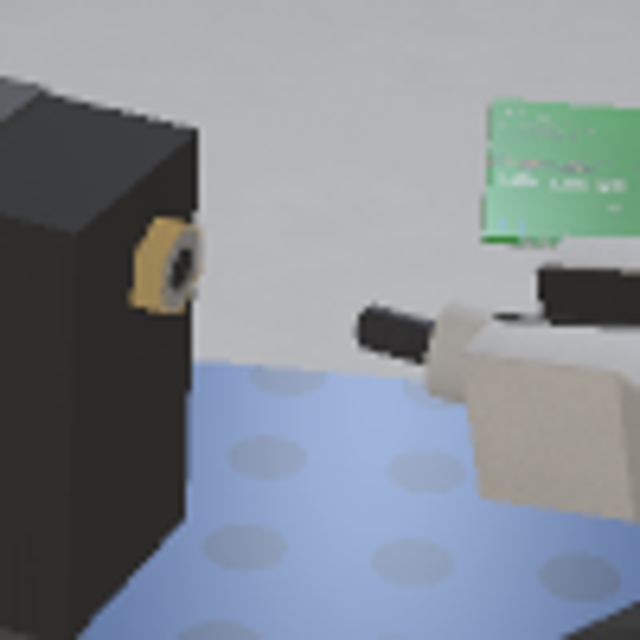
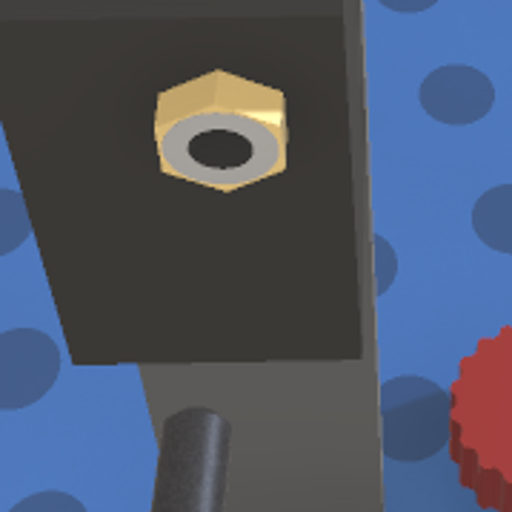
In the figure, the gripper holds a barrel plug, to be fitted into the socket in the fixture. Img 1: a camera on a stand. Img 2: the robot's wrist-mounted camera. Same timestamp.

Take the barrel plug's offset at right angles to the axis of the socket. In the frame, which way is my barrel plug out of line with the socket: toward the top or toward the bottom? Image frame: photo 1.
bottom
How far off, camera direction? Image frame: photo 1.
0.8 mm too far from the camera.
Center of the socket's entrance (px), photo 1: (181, 269)
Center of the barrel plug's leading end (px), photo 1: (361, 325)
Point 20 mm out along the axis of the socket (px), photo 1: (327, 306)
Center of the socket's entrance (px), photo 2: (220, 149)
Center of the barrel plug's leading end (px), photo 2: (198, 418)
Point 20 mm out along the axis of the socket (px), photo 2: (201, 355)
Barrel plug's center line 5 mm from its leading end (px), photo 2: (191, 481)
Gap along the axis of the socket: 24.6 mm
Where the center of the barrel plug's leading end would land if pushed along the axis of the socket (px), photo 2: (222, 158)
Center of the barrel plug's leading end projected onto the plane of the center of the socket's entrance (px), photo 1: (181, 278)
